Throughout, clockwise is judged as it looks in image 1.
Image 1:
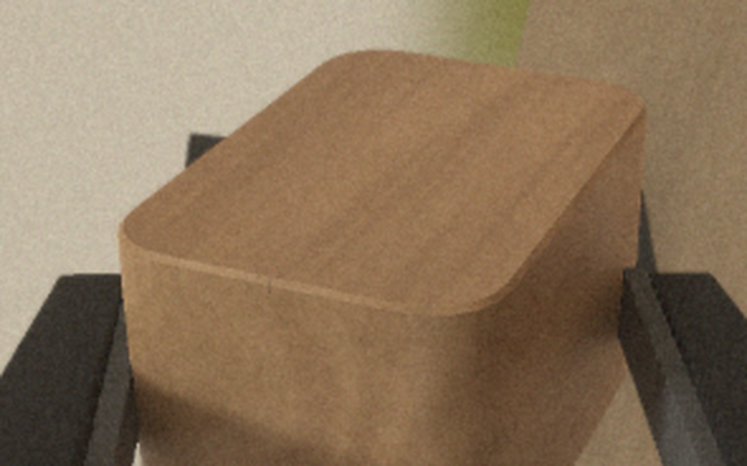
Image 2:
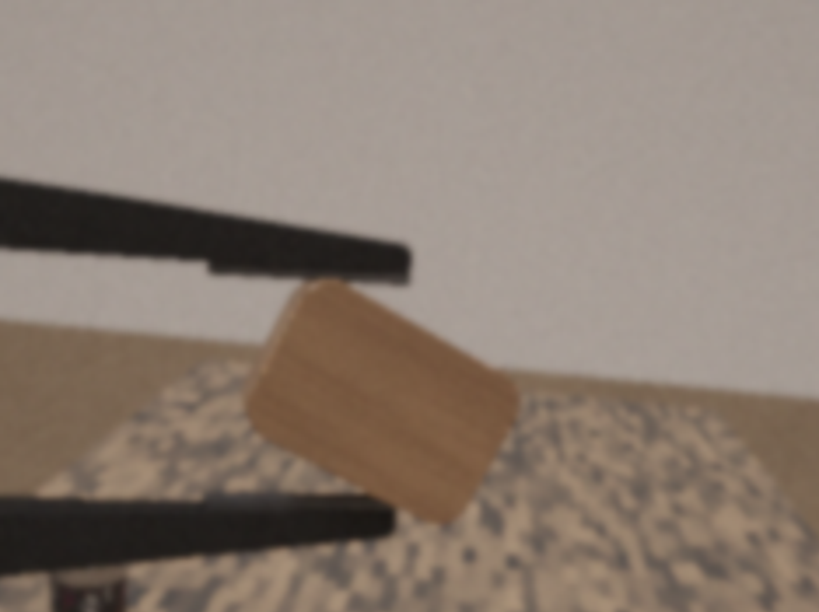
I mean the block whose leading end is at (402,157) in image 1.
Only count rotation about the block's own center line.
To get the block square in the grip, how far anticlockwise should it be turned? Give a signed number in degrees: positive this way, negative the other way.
25.9
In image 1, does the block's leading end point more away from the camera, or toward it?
toward
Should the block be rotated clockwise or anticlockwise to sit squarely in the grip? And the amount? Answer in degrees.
25.9 degrees anticlockwise
